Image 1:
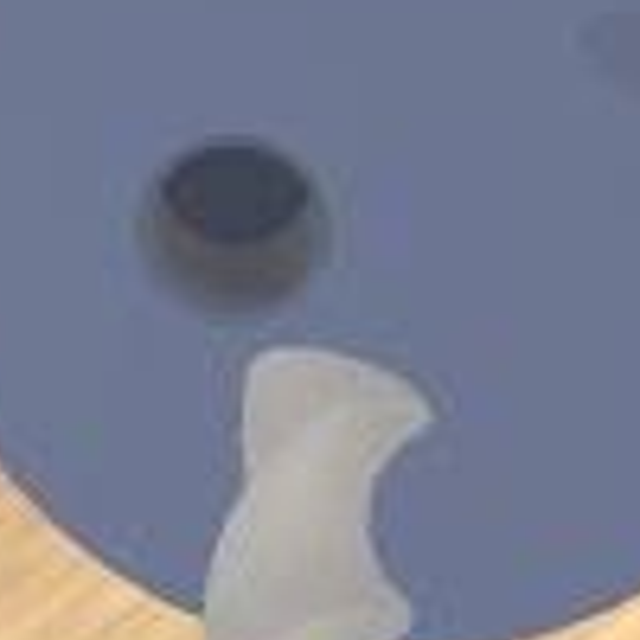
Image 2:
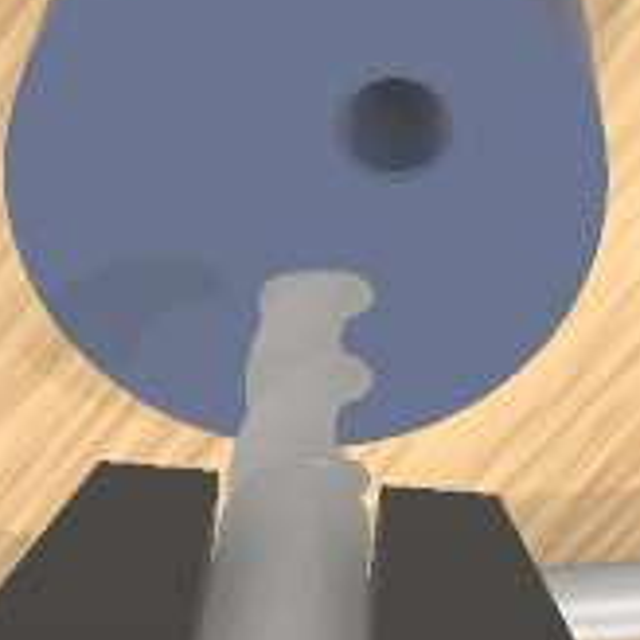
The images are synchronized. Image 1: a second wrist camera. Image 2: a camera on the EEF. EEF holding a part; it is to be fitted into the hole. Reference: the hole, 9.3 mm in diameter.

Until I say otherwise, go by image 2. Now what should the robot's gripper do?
Tilt the part's rear end 12° farther from the camera, pivoting on its leading end. Shift the part 5.8 mm right and 0.6 mm farther from the camera. Then guide it straight in.

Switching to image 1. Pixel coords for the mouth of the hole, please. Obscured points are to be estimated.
(233, 231)

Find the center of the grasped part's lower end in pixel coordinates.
(339, 394)

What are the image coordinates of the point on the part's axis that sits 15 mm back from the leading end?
(321, 521)

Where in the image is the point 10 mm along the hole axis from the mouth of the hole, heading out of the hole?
(232, 260)

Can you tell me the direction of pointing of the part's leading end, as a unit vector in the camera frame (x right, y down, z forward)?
[-0.01, -0.36, 0.93]

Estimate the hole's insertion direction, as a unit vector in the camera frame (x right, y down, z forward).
[-0.08, -0.17, 0.98]

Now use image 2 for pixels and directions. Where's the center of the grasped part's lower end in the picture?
(317, 295)

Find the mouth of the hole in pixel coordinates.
(395, 128)

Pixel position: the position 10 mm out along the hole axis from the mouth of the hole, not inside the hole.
(393, 174)

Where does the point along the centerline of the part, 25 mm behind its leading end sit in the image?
(308, 387)

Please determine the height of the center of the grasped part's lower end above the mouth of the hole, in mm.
35.4

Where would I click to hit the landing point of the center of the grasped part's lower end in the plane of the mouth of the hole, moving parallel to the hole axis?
(331, 118)

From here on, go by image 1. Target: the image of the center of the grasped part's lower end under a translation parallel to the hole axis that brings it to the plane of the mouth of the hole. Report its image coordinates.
(330, 274)
